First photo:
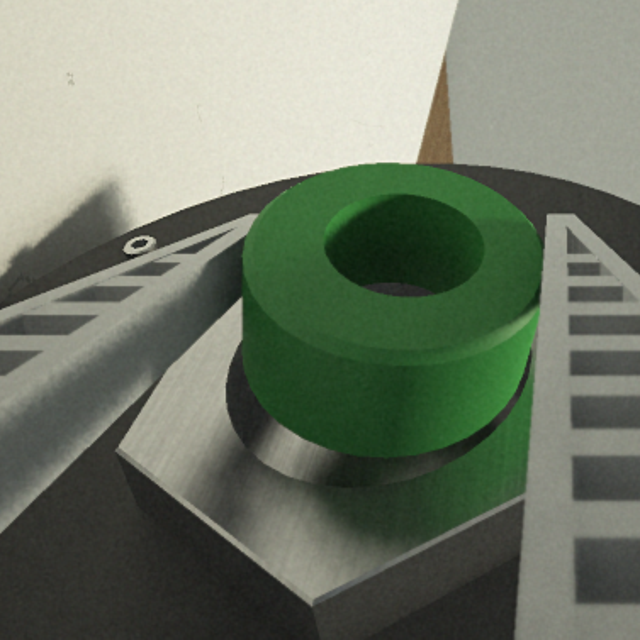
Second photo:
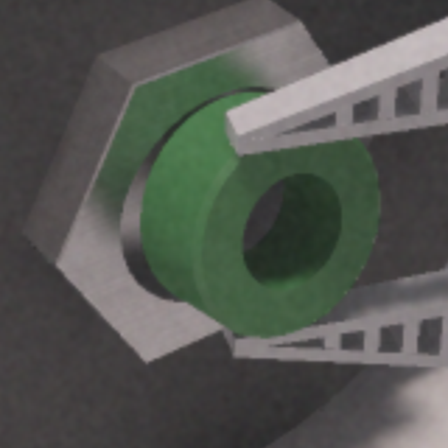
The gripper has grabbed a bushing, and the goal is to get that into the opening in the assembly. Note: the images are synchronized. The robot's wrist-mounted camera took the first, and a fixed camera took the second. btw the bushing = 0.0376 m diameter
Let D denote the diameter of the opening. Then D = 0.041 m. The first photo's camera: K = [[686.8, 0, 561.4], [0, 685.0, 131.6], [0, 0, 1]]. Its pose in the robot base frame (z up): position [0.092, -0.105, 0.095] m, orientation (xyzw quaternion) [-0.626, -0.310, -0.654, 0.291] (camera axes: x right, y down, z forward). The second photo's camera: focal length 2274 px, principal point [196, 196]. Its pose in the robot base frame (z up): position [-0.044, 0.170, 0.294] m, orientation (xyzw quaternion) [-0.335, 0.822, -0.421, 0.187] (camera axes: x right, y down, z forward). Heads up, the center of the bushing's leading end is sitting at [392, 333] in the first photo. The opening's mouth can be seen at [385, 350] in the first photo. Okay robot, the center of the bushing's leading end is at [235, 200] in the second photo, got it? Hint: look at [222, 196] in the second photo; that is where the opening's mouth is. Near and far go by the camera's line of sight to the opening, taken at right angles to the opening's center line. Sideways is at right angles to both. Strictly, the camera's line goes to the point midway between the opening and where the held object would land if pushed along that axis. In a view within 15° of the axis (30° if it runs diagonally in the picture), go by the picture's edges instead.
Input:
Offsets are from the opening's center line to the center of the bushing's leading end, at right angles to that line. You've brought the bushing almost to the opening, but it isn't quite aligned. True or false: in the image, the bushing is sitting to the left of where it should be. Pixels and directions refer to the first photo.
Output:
False

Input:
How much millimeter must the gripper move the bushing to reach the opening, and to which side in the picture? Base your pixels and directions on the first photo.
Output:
1.1 mm to the left

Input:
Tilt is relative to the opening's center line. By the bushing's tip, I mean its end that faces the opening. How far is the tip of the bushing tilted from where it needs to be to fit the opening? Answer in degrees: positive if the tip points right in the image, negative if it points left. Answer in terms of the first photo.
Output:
-10°

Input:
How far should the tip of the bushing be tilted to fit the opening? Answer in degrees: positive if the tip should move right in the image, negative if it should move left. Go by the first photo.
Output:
+10°

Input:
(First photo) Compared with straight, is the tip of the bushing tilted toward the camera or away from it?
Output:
The tip is tilted 3° away from the camera.

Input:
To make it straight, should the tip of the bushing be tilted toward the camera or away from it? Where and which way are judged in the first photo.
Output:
The tip should be tilted 3° toward the camera.

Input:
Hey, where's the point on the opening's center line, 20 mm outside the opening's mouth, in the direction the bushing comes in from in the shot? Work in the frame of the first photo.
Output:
[373, 236]

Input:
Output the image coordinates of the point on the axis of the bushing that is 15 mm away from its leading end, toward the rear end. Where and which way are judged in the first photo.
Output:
[405, 249]

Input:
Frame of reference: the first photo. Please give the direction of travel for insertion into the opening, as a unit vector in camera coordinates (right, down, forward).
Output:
[-0.05, 0.87, 0.48]

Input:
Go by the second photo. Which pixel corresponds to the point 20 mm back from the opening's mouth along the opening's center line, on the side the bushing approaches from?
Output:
[293, 254]

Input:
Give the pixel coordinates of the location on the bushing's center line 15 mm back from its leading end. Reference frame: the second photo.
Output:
[287, 229]

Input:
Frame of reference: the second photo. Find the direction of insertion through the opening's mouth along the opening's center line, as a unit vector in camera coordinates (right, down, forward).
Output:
[-0.56, -0.46, 0.68]

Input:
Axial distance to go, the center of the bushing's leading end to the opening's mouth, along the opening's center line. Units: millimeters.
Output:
3.5 mm

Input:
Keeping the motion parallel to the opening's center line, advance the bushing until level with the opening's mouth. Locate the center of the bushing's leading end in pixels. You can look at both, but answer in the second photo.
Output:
[223, 190]

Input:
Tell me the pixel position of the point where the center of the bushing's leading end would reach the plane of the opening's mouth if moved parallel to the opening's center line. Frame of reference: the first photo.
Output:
[394, 351]

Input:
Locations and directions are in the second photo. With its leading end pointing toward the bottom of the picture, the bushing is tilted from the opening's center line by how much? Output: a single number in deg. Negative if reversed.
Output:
7

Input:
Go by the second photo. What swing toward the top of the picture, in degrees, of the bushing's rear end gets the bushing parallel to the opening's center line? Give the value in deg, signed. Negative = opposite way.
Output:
-7

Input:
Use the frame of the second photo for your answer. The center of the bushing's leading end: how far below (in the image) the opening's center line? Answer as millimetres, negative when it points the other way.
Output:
-0.8
